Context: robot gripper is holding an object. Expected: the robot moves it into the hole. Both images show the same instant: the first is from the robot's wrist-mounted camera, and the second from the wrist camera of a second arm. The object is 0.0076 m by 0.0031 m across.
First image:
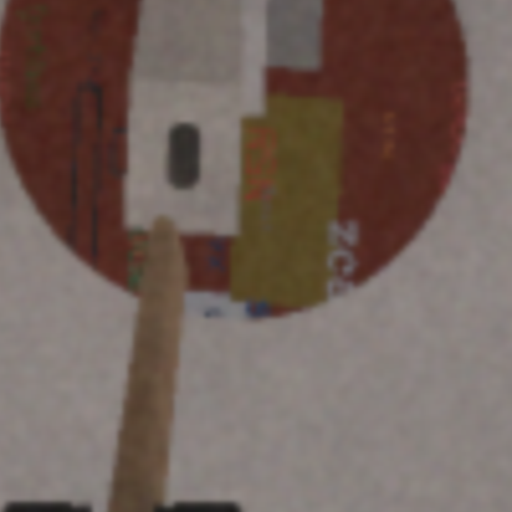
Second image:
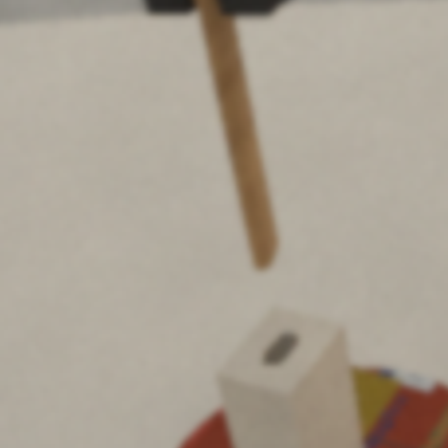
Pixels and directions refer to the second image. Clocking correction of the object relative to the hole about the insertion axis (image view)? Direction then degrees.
CW 16 deg
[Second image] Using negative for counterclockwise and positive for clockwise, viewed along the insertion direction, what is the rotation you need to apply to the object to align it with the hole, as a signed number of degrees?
+16°
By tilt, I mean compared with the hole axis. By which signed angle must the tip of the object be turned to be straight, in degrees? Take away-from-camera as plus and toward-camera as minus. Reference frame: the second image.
-3°
